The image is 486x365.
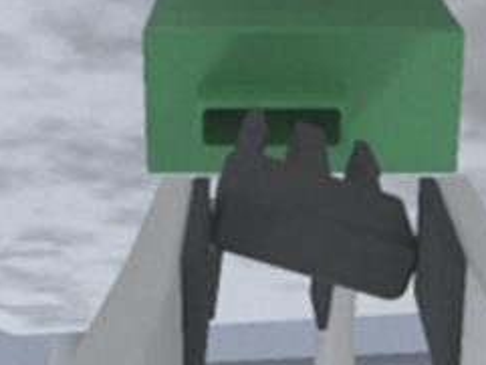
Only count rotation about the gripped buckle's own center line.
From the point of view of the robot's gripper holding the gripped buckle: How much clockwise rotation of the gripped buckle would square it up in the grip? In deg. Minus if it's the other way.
-18.2
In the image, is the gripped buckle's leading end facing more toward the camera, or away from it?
Away
